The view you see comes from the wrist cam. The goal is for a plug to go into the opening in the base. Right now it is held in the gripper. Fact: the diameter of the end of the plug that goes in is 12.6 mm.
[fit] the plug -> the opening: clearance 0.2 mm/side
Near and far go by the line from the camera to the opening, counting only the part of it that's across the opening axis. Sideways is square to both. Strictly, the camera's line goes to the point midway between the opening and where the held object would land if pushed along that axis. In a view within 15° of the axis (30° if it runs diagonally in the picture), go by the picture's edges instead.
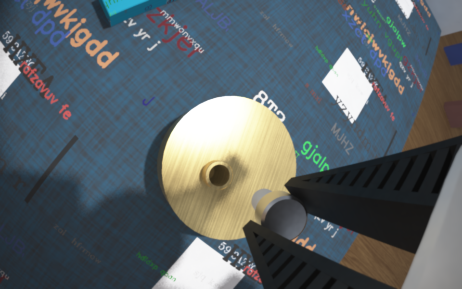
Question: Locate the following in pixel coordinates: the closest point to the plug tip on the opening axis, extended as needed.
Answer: [249, 185]

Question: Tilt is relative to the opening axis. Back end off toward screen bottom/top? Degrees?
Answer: Toward screen bottom, 6°

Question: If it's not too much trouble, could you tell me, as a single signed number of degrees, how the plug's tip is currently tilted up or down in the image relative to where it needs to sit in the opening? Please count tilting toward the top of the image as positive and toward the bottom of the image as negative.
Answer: +6°

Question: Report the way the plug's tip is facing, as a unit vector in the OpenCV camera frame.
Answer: [-0.14, -0.02, 0.99]

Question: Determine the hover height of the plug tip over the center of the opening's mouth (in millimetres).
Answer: 40.4 mm

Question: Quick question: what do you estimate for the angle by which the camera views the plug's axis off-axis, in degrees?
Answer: 20 degrees

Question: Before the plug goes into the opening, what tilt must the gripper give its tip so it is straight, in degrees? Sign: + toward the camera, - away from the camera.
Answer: +12°

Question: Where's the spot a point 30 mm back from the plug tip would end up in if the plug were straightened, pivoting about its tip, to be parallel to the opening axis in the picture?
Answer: [302, 216]

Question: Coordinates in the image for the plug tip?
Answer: [263, 200]

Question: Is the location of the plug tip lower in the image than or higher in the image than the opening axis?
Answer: Lower

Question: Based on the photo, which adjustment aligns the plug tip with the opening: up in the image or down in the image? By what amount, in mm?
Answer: Up, 4.3 mm

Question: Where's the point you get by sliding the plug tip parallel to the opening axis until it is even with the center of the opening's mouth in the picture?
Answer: [231, 187]

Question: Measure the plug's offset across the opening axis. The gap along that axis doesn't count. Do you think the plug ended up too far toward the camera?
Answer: No

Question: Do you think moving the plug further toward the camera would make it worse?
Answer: No

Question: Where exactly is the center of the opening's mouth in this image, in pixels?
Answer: [219, 175]

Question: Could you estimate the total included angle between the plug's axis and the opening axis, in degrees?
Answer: 14 degrees
